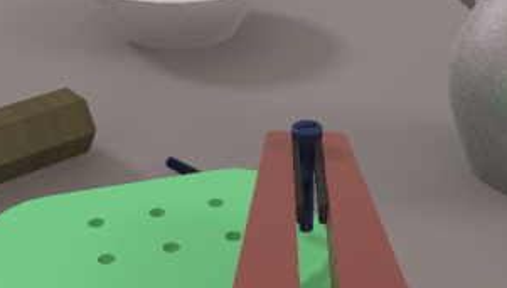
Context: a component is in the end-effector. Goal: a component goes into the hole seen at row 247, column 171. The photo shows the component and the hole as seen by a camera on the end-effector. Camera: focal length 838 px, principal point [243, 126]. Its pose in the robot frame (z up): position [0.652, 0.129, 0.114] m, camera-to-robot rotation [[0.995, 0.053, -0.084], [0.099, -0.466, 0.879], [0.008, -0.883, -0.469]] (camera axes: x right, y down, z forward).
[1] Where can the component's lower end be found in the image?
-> [306, 228]

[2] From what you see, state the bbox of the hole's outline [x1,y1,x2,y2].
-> [162, 242, 179, 252]

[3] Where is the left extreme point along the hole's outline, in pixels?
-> [162, 247]

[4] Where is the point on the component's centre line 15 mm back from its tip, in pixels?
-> [306, 161]

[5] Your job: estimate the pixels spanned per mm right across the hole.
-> 5.3

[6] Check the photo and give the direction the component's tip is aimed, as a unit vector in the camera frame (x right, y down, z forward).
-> [0.03, 0.89, 0.45]

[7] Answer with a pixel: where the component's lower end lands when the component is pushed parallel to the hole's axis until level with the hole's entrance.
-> [305, 234]

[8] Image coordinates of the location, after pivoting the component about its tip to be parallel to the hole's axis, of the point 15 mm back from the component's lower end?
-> [309, 161]

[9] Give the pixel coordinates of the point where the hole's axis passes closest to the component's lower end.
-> [171, 241]

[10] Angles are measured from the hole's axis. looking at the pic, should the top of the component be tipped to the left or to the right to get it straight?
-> right

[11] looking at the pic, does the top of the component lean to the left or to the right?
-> left

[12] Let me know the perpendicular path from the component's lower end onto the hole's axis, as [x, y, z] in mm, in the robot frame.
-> [-25.2, -7.1, 0.0]

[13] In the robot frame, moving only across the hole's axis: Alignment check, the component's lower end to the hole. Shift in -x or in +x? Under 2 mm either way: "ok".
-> -x

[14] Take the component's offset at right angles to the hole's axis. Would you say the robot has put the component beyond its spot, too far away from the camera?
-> Yes

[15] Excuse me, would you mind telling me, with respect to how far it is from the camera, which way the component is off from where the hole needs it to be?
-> Too far from the camera

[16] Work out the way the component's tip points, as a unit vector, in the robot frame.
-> [0.04, -0.01, -1.00]
